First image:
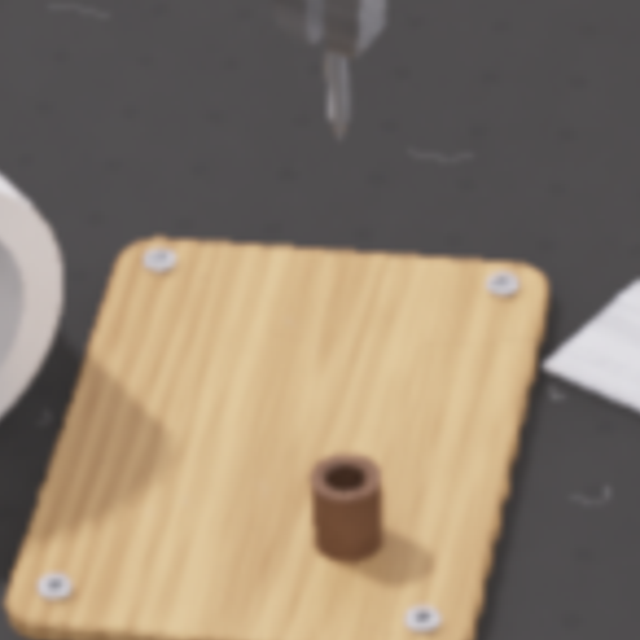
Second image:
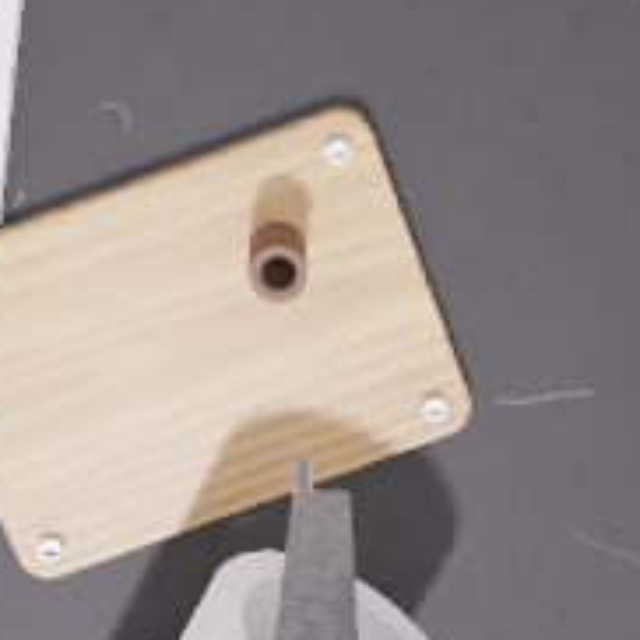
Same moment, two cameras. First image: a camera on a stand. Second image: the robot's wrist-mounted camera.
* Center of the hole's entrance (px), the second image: (278, 274)
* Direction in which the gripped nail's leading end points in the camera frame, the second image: [-0.07, -0.17, 0.98]
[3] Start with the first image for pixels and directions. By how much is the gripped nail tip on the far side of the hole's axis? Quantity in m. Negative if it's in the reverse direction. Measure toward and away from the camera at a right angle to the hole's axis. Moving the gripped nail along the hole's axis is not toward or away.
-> -0.002
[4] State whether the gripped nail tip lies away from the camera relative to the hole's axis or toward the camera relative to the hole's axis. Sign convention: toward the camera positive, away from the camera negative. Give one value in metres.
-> 0.002
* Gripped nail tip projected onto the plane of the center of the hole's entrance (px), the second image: (287, 259)
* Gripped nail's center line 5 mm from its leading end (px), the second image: (301, 477)
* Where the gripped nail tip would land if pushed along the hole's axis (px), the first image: (356, 488)
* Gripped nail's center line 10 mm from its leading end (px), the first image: (336, 63)
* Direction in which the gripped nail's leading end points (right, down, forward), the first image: [0.11, 0.73, 0.67]
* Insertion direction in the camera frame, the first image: [0.11, 0.74, 0.67]
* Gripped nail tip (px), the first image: (340, 139)
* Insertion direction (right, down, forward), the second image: [-0.06, -0.18, 0.98]
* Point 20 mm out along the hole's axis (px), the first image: (339, 339)
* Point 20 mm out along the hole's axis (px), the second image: (281, 339)
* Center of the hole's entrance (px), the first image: (345, 475)
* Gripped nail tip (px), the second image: (299, 449)
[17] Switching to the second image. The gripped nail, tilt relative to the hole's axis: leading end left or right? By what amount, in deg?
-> 0.3 deg left
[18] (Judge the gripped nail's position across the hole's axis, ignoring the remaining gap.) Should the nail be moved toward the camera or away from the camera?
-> away from the camera
